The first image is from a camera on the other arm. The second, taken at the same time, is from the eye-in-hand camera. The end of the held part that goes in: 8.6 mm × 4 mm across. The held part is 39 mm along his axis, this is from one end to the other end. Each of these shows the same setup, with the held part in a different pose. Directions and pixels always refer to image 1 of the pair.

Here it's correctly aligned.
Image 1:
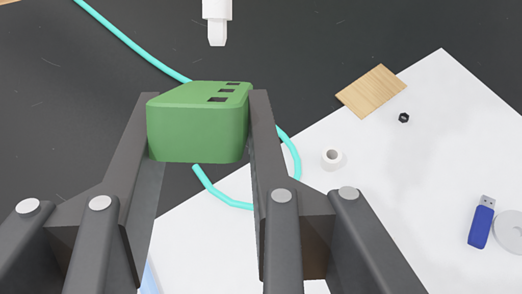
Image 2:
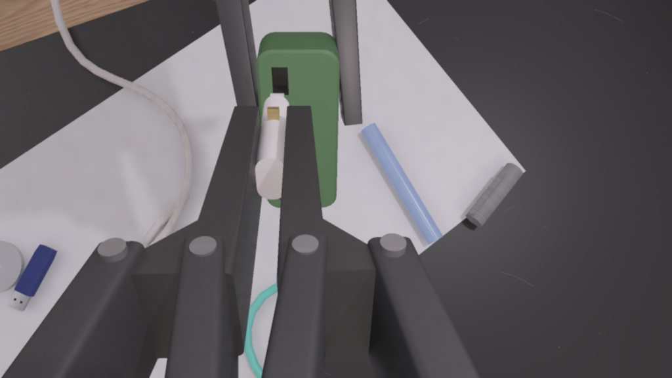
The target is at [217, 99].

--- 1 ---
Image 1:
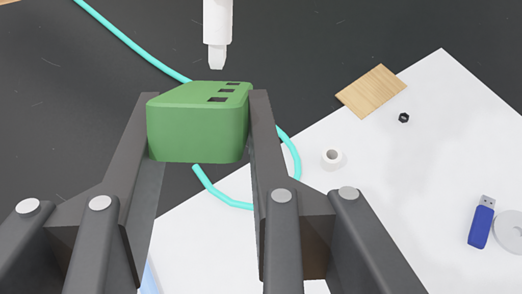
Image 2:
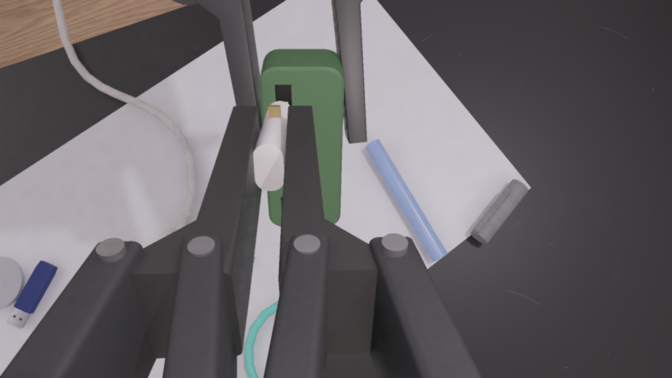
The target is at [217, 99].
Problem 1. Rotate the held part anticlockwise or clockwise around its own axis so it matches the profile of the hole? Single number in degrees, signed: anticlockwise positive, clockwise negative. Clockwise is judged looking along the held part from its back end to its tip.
-2
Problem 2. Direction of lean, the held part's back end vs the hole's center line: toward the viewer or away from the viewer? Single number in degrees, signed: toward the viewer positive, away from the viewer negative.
8
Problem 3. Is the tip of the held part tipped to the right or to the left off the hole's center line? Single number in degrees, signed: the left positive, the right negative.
1

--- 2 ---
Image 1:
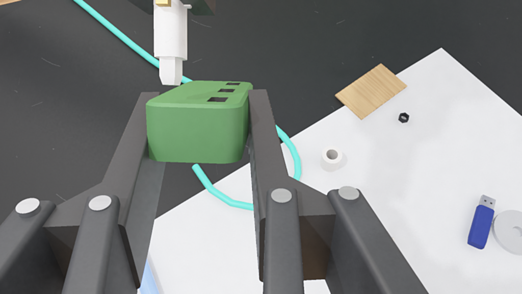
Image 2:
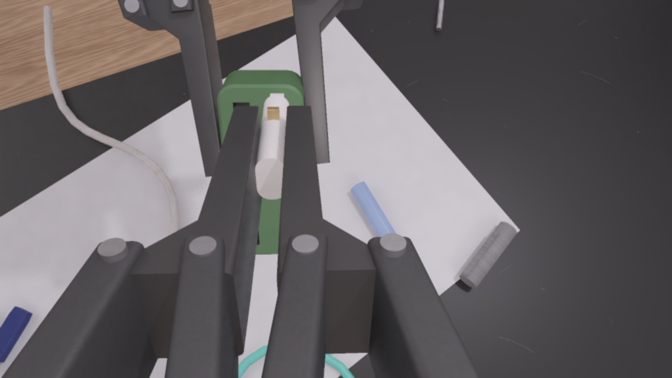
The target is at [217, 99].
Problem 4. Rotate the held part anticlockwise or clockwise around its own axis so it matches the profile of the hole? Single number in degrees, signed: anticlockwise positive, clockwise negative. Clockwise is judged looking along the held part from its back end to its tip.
0
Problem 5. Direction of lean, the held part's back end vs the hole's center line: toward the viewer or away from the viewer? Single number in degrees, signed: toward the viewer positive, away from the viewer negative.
-8
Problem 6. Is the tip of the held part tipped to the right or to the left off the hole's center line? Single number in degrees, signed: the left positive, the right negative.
1

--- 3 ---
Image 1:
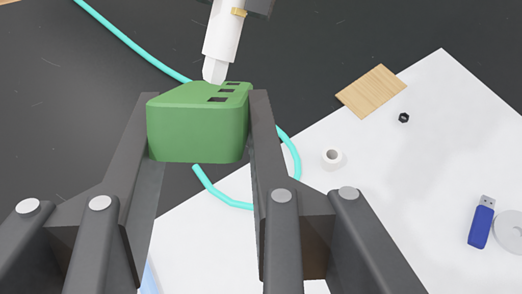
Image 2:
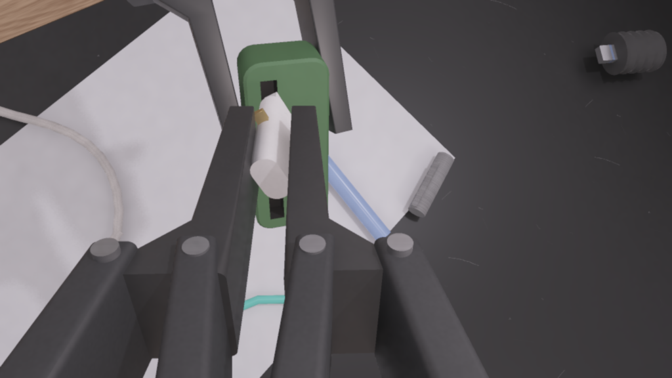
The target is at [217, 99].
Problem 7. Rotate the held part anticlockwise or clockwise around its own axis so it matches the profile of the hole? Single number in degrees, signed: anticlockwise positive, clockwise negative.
-27
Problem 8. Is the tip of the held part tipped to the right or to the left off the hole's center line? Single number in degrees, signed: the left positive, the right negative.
13

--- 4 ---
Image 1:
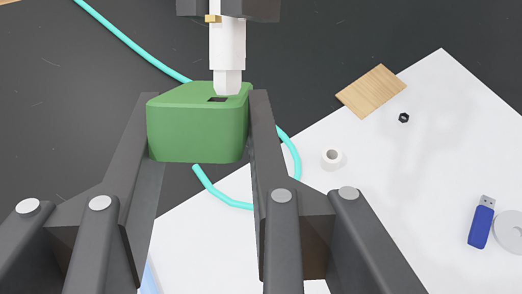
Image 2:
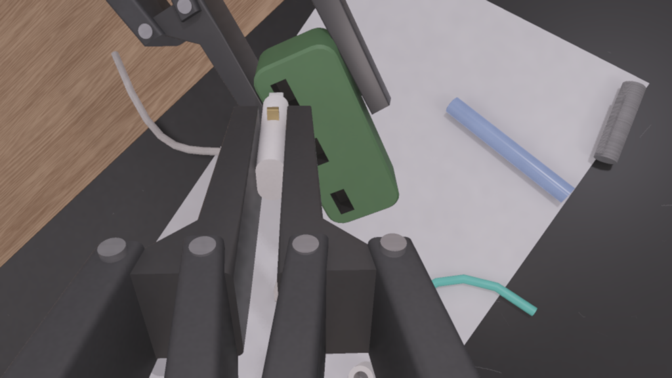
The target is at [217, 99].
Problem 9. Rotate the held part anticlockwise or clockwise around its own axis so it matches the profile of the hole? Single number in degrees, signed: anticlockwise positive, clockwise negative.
25
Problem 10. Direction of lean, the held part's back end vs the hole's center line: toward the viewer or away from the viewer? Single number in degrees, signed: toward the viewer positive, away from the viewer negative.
-3
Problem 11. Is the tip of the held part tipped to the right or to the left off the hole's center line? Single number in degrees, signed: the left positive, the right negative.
0

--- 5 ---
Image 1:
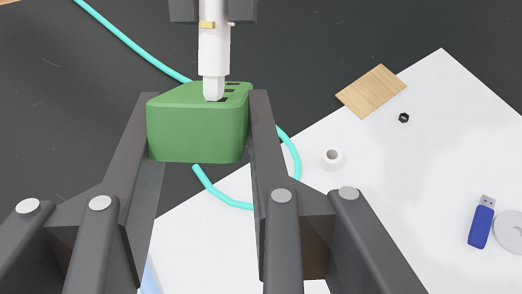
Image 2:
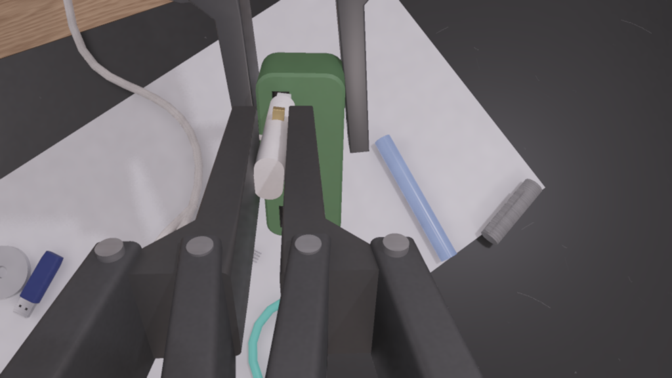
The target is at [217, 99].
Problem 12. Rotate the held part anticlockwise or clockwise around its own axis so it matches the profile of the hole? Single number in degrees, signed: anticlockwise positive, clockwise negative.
6
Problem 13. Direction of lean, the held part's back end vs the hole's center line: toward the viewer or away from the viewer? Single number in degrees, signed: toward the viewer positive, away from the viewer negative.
0
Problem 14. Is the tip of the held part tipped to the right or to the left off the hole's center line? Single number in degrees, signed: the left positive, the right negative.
1
